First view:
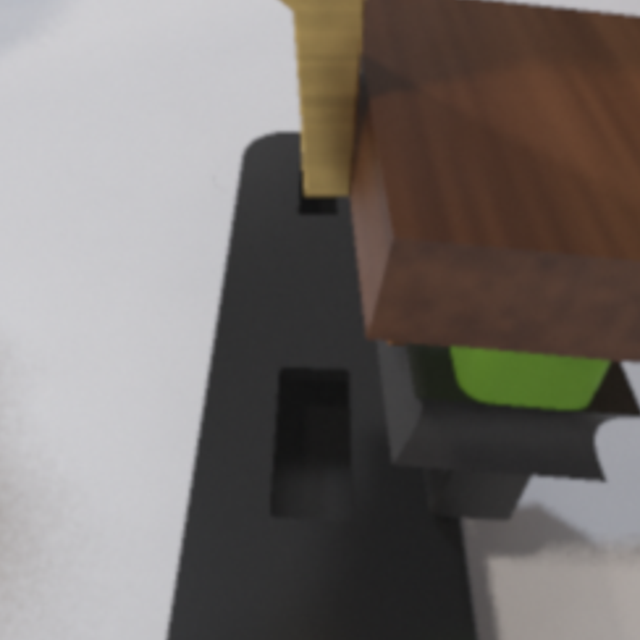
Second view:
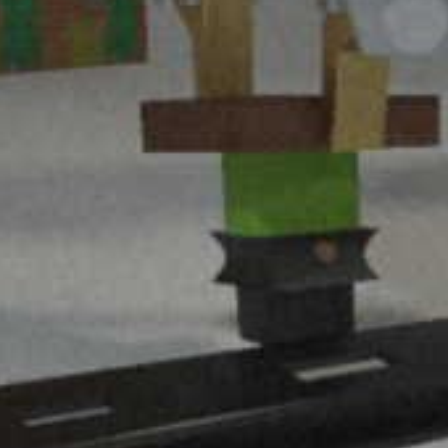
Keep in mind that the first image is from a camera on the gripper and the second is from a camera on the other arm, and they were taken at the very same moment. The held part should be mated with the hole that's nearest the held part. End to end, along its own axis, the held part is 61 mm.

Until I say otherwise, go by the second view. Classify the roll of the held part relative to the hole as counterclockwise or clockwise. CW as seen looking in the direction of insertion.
counterclockwise
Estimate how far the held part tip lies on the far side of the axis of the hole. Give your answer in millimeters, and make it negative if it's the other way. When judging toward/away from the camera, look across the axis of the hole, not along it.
19
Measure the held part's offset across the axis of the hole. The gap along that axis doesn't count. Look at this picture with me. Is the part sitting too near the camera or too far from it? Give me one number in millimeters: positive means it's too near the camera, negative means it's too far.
-19 mm
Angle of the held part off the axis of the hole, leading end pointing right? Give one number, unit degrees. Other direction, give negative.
4
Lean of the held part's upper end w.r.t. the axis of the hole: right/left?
left
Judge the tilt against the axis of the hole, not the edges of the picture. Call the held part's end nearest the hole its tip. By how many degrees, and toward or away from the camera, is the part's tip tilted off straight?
7 degrees, toward the camera.
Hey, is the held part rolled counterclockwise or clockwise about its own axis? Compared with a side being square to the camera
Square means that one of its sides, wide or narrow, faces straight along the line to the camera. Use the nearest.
counterclockwise
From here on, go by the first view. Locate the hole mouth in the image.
(312, 437)
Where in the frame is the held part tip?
(452, 438)
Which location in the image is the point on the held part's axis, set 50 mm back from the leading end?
(551, 181)
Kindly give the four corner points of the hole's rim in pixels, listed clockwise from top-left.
(279, 366), (349, 368), (353, 521), (269, 517)
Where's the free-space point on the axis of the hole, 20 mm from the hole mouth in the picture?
(313, 348)
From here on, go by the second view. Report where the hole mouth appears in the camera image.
(342, 363)
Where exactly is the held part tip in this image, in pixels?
(297, 335)
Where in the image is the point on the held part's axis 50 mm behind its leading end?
(290, 143)
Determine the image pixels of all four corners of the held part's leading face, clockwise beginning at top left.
(240, 339), (328, 326), (353, 331), (264, 345)
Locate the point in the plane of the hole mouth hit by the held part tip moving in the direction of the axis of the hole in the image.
(297, 339)
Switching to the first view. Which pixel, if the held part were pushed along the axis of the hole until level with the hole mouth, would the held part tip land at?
(451, 443)
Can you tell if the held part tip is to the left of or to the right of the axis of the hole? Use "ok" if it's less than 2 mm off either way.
right
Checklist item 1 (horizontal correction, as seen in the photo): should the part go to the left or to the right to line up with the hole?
Left
